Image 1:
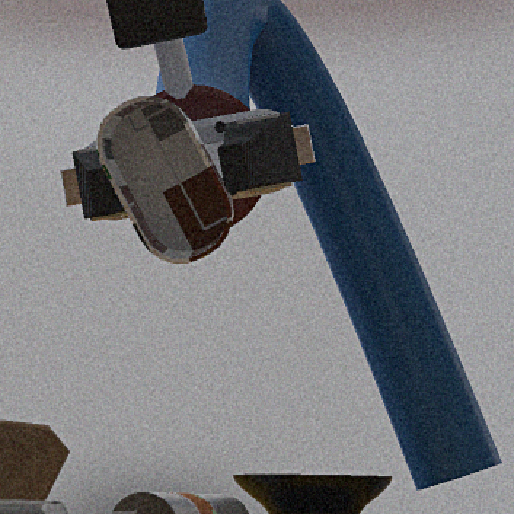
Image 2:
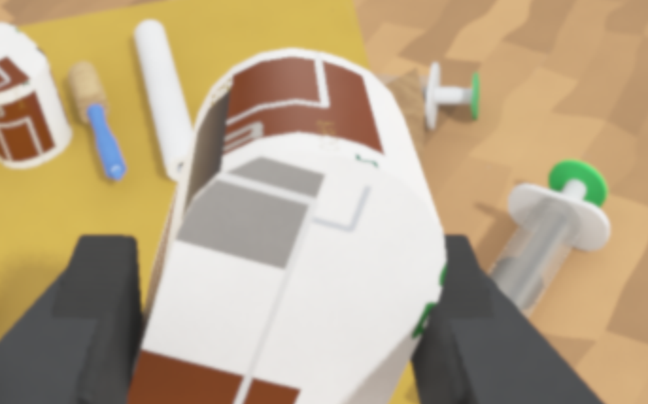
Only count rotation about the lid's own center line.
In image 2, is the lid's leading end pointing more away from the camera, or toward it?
Away
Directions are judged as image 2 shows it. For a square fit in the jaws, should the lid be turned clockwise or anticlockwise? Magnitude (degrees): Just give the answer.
Anticlockwise, 17 degrees
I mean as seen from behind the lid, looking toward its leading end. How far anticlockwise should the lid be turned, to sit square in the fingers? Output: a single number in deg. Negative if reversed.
+17
